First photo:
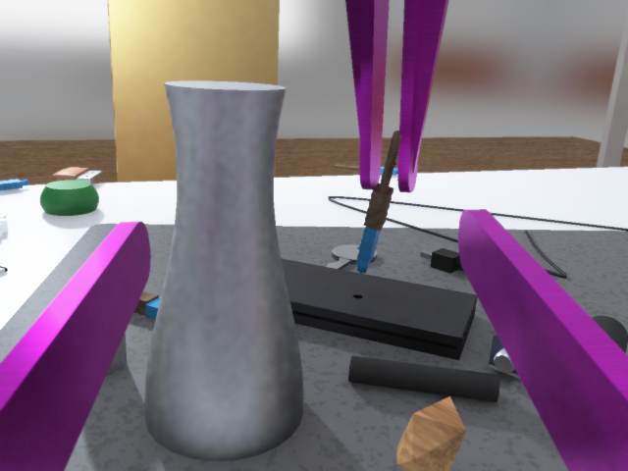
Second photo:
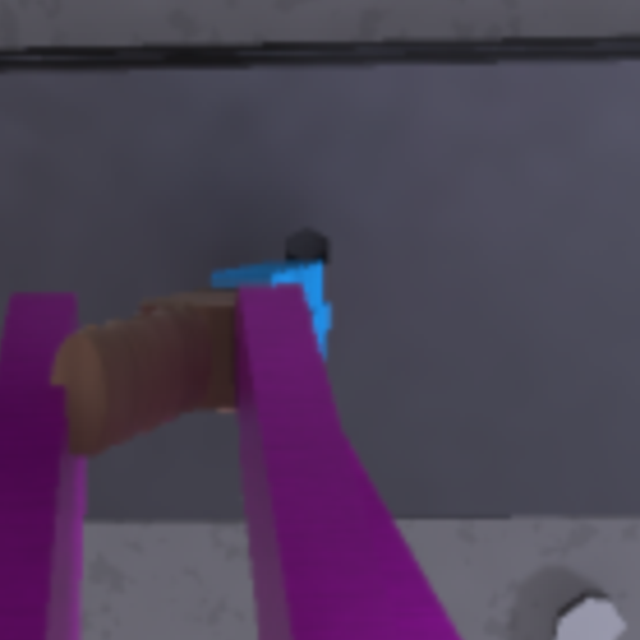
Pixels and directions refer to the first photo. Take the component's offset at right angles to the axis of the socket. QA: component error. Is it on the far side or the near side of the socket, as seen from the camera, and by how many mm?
Far side, 2.7 mm
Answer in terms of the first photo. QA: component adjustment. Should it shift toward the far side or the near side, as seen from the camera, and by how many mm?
Near side, 2.7 mm
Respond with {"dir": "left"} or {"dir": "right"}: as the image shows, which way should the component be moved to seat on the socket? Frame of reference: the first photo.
{"dir": "left"}
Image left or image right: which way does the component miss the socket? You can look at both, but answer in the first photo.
Image right
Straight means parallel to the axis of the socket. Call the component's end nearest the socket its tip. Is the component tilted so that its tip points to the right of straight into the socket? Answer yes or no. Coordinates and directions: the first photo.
no
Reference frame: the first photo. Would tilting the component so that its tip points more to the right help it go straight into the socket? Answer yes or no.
yes
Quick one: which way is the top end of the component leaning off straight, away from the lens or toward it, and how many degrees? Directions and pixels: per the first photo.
Toward the lens, 18°
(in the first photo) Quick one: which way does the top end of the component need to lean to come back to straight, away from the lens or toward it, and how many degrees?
Away from the lens, 18°
